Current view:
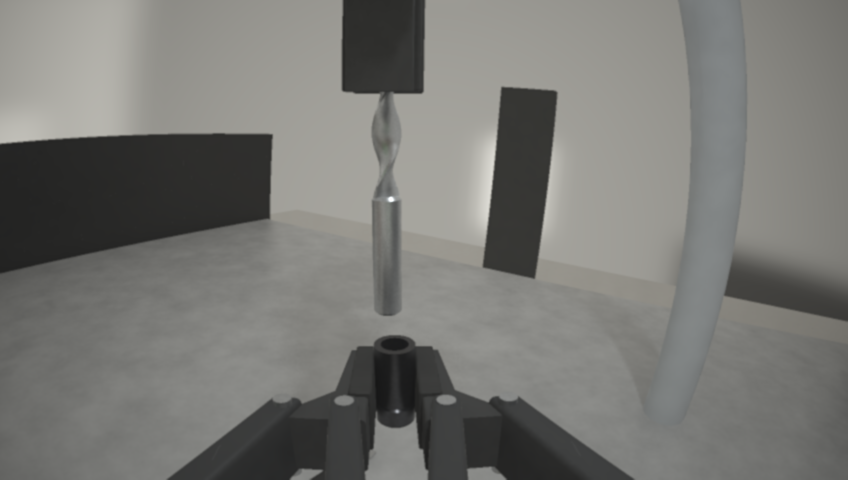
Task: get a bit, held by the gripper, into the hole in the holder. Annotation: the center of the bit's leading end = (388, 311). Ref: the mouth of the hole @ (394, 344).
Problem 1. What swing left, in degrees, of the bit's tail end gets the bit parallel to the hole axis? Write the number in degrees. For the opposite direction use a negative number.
0
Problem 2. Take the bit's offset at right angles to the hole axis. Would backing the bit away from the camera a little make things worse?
Yes
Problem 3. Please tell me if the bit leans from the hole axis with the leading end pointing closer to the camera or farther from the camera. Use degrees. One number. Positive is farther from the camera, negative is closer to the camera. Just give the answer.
0
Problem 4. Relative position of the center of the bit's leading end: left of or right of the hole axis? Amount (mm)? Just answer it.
Left, 2 mm
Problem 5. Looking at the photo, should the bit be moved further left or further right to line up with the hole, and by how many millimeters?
Further right, 2 mm
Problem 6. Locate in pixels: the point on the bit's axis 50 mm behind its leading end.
(386, 128)
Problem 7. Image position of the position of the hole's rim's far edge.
(394, 337)
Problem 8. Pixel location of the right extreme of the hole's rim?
(408, 343)
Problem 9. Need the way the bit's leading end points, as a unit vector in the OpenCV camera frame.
[-0.01, 0.97, 0.24]
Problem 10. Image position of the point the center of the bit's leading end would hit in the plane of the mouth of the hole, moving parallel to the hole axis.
(388, 342)
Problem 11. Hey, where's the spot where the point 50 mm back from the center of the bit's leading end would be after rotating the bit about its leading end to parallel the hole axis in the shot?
(387, 128)
